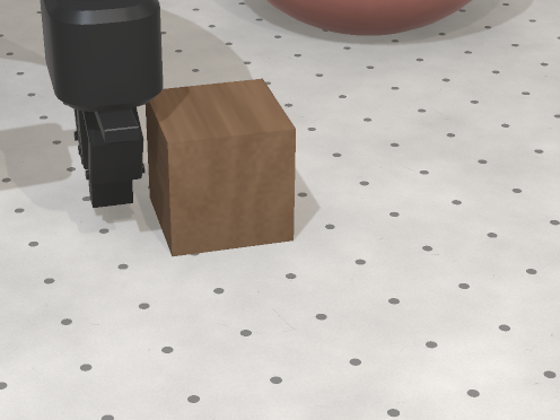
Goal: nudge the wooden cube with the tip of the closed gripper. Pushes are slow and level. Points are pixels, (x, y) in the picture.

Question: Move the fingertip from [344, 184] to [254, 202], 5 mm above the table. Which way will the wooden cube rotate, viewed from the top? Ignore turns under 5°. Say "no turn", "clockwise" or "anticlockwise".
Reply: no turn
